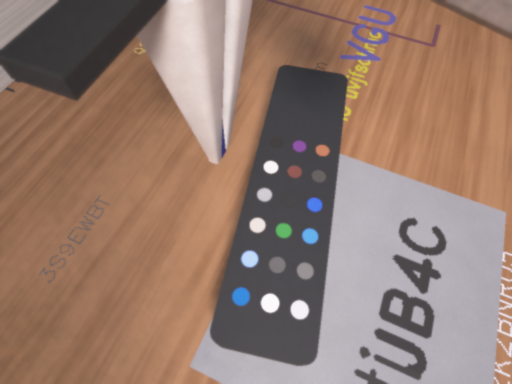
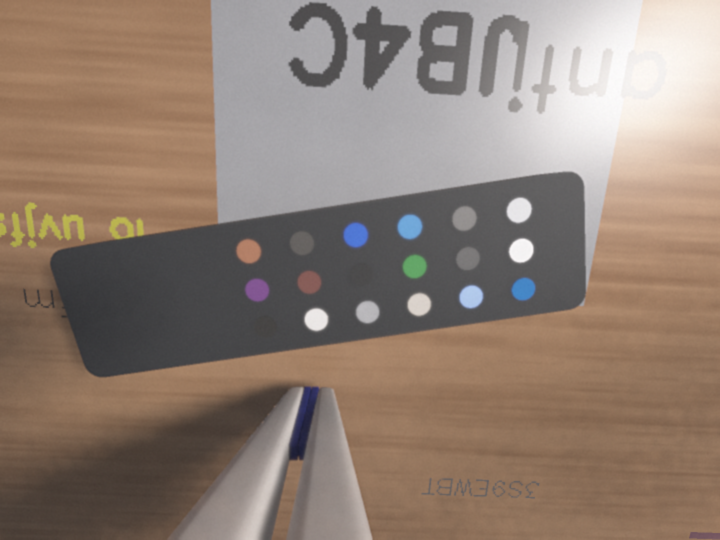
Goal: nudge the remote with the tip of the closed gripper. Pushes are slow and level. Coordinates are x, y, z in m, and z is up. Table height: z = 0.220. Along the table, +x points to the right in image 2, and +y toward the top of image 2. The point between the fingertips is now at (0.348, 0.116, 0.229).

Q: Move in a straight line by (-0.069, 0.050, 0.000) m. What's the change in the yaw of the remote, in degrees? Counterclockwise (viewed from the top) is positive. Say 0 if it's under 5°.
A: -22
